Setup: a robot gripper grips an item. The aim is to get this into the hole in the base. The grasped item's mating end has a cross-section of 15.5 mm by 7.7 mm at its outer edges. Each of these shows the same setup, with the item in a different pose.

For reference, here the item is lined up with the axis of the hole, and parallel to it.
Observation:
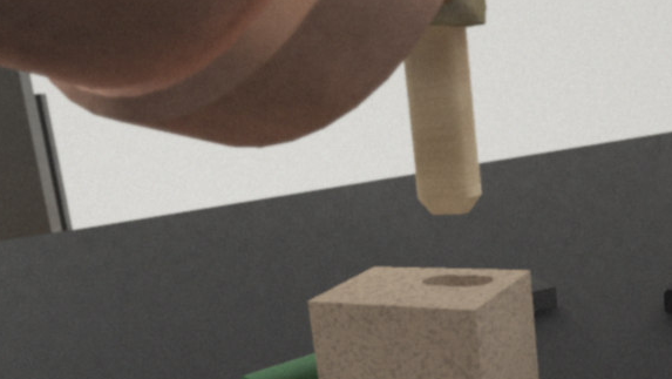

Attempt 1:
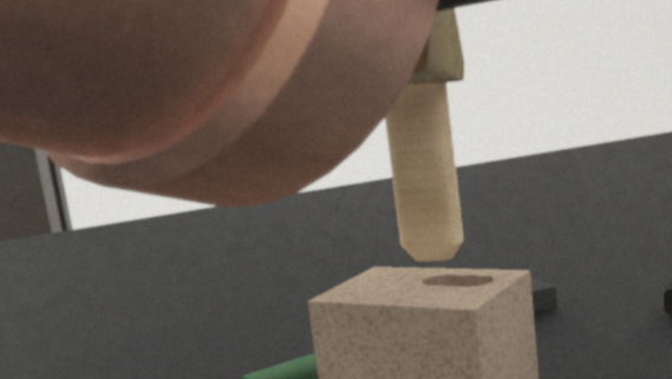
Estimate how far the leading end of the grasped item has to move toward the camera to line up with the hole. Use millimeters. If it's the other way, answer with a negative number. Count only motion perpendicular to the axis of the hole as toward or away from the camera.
3
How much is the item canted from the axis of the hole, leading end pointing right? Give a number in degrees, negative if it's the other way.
1
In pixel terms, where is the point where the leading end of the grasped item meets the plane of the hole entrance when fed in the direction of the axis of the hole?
[435, 279]

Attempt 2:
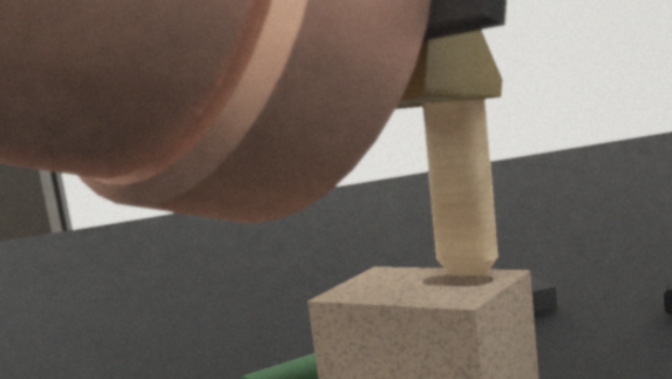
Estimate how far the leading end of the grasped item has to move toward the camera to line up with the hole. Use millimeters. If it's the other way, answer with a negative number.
5
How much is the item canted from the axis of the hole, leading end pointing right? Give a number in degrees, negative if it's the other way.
0
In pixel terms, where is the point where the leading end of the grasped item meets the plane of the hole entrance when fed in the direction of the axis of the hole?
[468, 274]

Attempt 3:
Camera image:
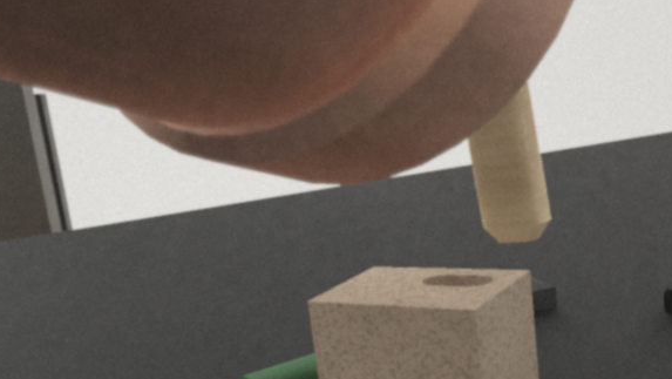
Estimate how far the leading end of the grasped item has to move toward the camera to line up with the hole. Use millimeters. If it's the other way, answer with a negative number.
-5
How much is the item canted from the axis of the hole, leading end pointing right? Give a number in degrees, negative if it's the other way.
5
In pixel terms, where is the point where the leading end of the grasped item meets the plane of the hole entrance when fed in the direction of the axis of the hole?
[522, 280]
